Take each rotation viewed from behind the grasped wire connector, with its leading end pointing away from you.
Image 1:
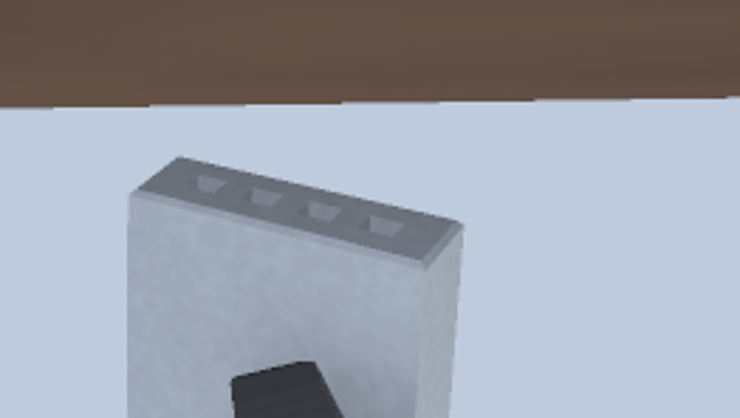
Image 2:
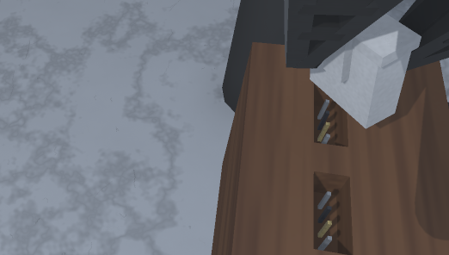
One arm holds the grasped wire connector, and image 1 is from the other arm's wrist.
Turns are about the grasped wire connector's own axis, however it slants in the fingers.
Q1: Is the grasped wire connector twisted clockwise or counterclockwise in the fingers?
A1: Counterclockwise
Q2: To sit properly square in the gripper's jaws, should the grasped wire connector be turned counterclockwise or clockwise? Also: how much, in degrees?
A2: Clockwise, 25°
